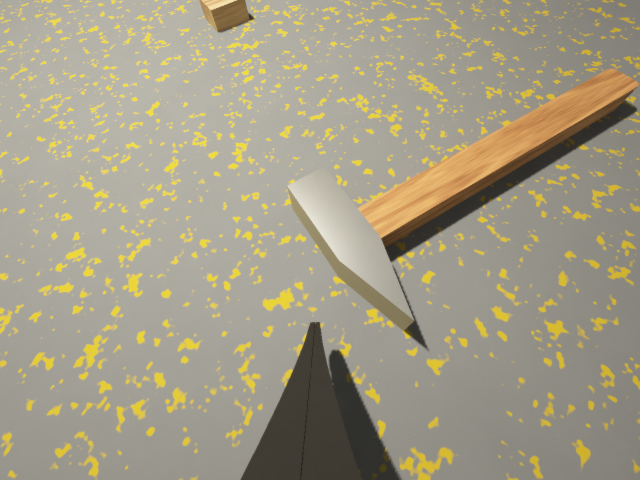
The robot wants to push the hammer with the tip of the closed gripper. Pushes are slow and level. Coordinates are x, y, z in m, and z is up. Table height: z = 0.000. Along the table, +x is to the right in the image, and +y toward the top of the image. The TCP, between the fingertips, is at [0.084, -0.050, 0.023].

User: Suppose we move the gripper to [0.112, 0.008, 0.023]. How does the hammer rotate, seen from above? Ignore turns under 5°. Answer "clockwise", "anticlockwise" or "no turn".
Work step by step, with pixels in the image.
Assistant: The push goes from [315, 328] to [363, 229].
In the image, it goes mostly up.
The center of mass is at [365, 224]. Projected to the push's height, it's at [367, 216].
The push's line passes through the center of mass.
Pushing up, through the center of mass, slides it with almost no turn.
Answer: no turn
